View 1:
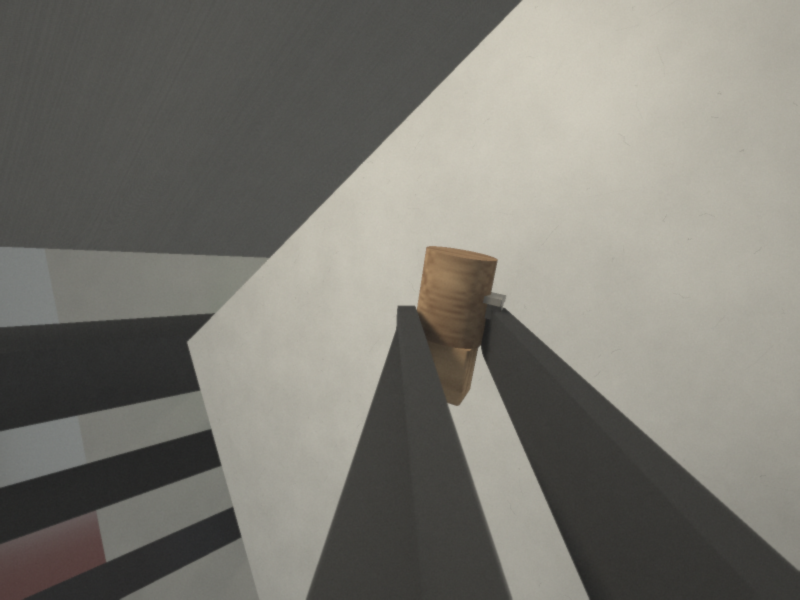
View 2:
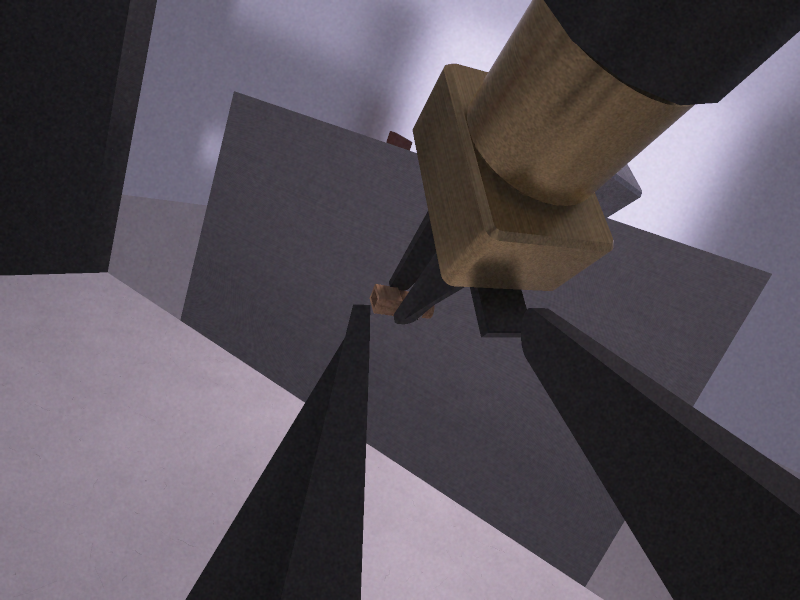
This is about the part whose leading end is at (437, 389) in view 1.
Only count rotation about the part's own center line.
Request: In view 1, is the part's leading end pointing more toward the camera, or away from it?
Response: away
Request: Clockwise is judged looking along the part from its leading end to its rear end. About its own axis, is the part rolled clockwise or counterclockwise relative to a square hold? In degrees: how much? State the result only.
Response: counterclockwise, 27°
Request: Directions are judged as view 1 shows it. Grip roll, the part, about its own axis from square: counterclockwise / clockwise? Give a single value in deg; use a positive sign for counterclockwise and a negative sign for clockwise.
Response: -27
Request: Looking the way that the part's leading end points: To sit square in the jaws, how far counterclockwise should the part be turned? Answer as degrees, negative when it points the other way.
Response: +27
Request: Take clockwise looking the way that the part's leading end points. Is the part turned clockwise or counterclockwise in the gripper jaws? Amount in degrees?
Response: clockwise, 27°
